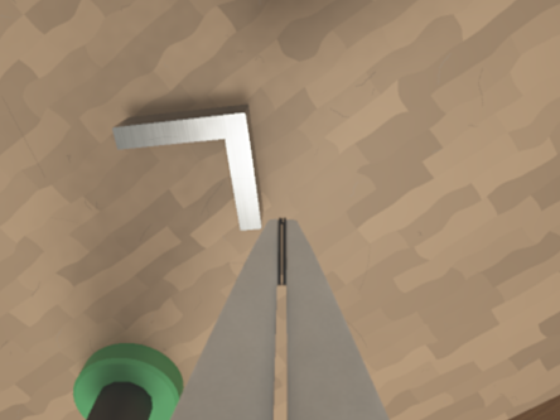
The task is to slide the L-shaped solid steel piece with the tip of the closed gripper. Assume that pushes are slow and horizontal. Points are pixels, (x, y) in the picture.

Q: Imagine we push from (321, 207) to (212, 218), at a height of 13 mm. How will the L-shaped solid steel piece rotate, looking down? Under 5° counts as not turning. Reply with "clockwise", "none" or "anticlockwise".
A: clockwise
